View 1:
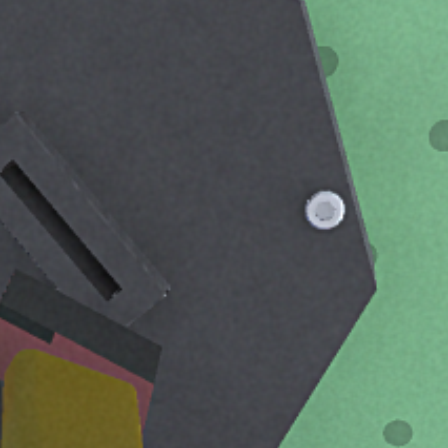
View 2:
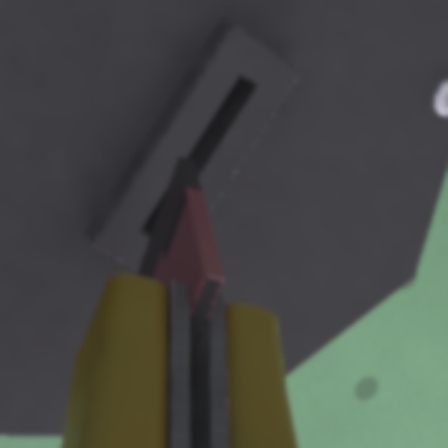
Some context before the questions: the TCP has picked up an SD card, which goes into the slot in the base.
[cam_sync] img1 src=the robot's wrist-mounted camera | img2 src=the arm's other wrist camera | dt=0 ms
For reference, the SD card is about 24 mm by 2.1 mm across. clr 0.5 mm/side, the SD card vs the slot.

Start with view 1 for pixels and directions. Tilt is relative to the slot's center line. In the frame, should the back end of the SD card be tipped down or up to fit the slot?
up

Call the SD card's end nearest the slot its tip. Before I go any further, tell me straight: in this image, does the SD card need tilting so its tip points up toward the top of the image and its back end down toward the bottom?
No

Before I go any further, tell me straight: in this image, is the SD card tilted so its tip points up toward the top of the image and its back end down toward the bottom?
Yes

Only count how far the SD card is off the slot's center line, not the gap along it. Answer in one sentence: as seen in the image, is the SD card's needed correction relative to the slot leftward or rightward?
Its needed correction is leftward.

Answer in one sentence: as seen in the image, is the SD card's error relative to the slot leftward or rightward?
Its error is rightward.

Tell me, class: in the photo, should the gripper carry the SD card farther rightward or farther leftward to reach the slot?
It should carry it farther leftward.

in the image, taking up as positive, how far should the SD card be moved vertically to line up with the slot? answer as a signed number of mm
+10.1 mm

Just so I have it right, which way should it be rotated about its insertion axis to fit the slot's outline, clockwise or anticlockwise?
Clockwise
